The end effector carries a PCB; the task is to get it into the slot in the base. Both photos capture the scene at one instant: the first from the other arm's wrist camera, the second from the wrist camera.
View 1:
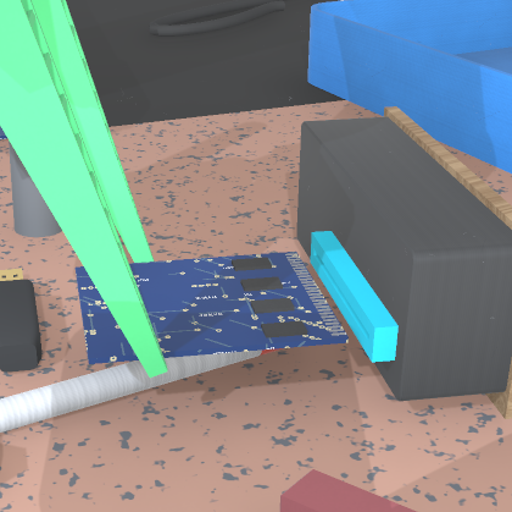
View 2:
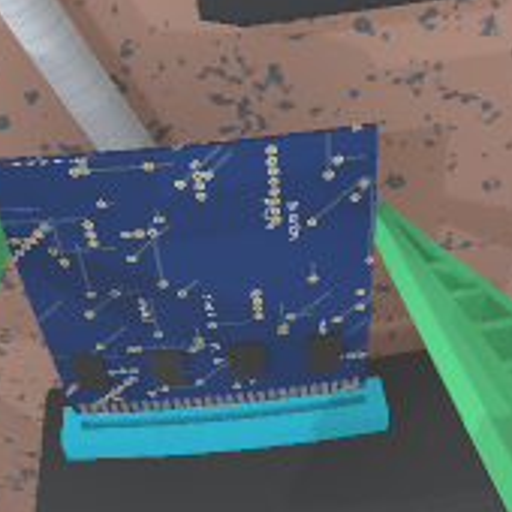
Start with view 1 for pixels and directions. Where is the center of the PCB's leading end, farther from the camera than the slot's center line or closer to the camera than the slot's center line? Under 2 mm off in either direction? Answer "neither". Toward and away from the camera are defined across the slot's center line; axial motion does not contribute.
neither
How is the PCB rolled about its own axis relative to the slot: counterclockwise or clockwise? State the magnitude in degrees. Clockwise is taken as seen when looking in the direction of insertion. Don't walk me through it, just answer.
0°
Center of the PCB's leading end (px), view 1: (320, 293)
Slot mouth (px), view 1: (339, 291)
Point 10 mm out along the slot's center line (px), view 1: (303, 294)
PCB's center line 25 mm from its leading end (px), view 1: (231, 300)
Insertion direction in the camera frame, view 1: [0.99, -0.09, 0.13]
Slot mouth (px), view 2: (222, 416)
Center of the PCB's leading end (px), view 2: (219, 403)
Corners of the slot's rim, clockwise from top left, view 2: (82, 420), (362, 394), (364, 402), (82, 429)
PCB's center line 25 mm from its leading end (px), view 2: (206, 327)
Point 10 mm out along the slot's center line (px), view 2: (218, 390)
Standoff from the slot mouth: 5.3 mm
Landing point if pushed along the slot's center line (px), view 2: (222, 416)
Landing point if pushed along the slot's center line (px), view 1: (339, 291)
